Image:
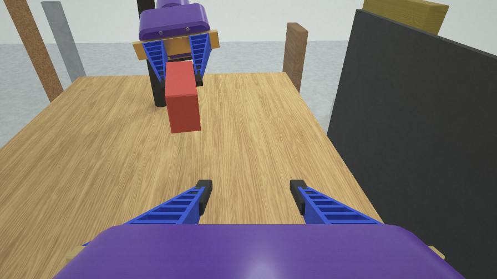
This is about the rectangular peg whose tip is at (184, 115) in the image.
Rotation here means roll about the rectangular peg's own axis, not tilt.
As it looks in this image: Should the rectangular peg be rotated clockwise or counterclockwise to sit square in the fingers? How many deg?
7 degrees counterclockwise
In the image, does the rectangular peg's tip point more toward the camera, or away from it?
toward
